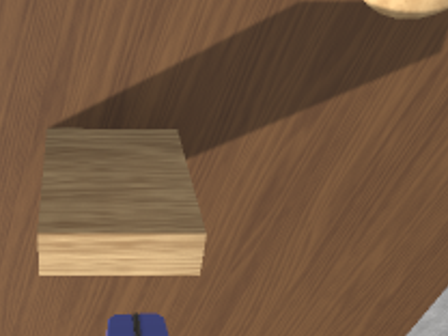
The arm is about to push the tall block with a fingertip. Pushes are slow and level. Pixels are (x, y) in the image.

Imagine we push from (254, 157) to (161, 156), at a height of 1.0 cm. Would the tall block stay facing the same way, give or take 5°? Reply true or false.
true
